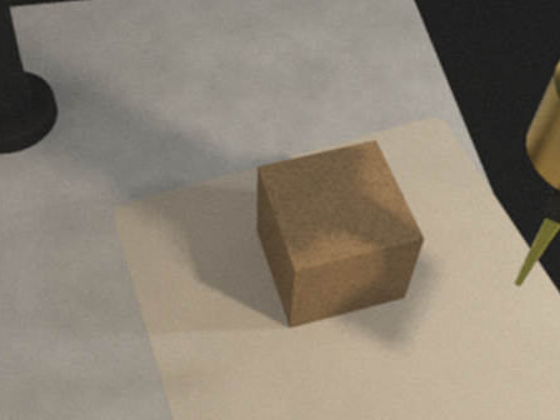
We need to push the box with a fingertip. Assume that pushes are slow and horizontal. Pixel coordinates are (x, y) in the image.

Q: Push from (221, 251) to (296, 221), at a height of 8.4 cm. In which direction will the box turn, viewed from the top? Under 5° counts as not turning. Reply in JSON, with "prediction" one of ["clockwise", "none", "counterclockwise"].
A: {"prediction": "none"}

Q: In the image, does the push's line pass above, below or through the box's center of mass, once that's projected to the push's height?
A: Through it

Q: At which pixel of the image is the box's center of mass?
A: (332, 233)
